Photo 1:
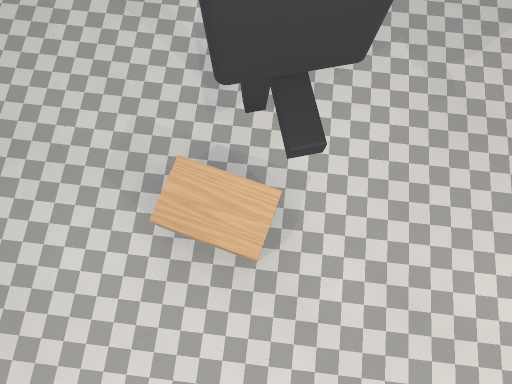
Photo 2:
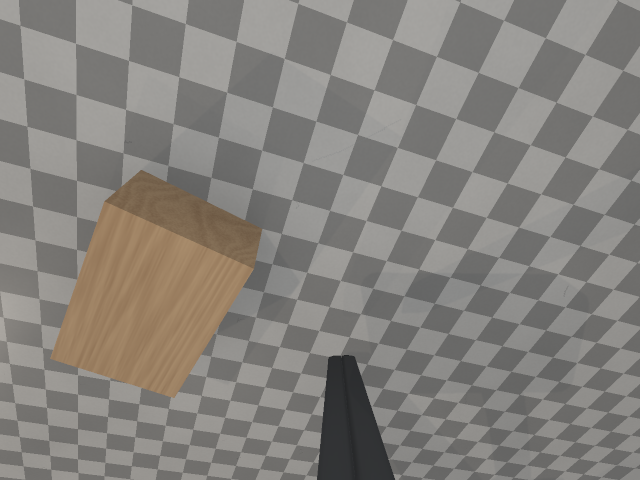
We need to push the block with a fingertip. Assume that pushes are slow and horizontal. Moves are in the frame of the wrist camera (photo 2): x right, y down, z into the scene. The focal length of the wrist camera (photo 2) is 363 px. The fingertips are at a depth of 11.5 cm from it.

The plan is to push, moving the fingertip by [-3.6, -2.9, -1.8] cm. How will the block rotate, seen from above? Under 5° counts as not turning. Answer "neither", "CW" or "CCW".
CCW

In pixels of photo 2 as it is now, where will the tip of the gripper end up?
[208, 279]

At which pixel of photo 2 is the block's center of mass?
[159, 292]

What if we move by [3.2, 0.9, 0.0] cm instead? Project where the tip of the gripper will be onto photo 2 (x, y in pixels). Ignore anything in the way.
[441, 394]

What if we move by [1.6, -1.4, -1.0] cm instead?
[399, 328]

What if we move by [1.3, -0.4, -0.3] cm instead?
[383, 355]

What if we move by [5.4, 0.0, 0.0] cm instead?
[513, 365]
